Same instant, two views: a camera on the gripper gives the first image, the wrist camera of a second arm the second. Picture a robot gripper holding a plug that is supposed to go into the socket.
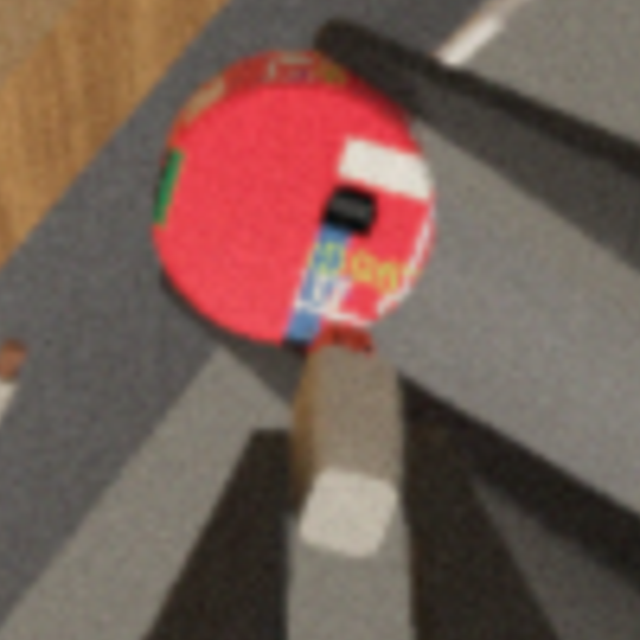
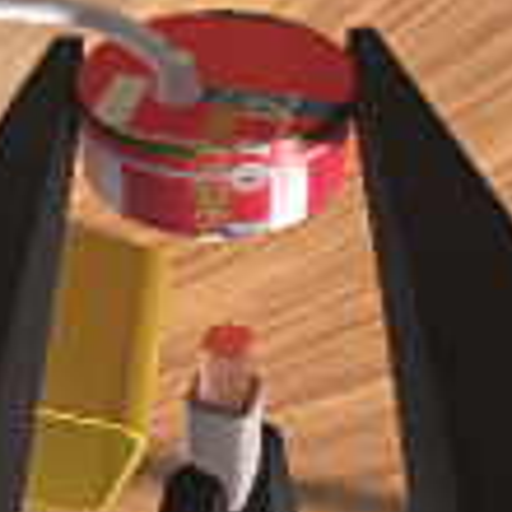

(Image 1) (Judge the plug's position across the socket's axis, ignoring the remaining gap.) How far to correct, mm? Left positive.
-1.8 mm
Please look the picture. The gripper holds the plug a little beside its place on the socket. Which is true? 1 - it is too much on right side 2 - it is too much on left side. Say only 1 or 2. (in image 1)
2
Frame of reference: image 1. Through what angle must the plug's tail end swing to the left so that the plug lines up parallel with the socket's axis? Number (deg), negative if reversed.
0
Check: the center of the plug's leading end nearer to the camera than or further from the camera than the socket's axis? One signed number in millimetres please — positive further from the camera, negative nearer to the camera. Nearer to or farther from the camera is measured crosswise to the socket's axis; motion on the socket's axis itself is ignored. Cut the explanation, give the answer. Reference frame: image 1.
7.6
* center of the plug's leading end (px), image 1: (342,348)
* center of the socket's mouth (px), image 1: (350,209)
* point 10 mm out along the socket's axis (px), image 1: (352,236)
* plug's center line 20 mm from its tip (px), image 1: (345,424)
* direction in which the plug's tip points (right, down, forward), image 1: [0.11, -0.43, 0.90]
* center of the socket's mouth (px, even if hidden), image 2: (179,184)
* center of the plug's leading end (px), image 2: (226,339)
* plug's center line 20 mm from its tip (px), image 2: (223,421)
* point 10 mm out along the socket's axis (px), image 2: (180,236)
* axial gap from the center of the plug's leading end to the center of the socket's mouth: 29.5 mm
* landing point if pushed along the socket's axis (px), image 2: (227,195)
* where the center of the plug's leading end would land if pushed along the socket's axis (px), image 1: (340,258)
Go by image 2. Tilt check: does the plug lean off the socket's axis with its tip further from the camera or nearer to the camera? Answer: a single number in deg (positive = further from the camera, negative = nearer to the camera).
0
